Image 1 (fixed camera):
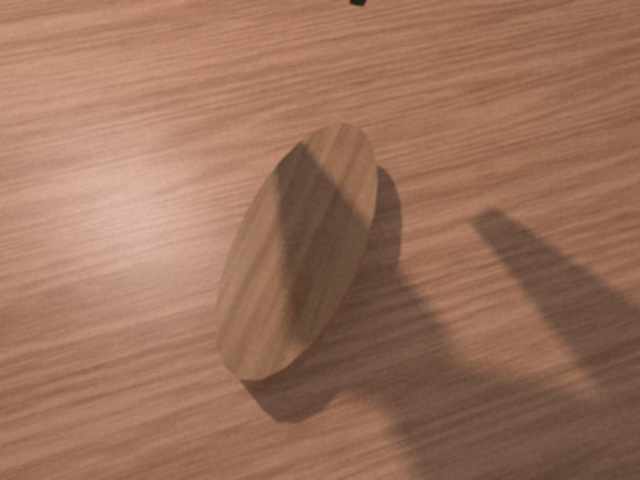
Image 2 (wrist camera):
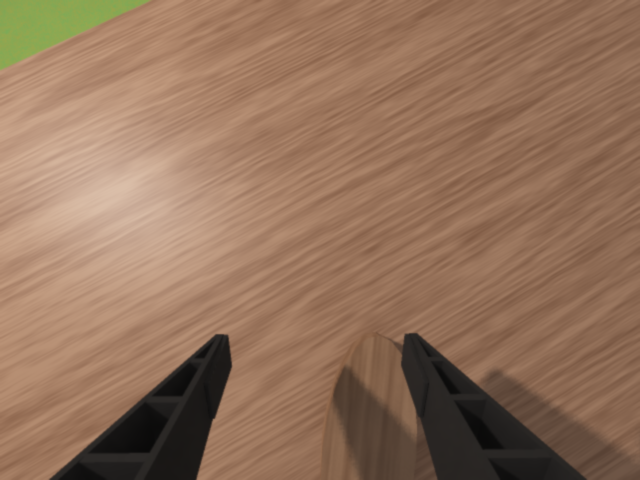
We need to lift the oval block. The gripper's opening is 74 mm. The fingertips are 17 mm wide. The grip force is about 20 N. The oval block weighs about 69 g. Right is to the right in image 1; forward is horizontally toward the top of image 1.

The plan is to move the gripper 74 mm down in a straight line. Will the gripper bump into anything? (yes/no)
yes
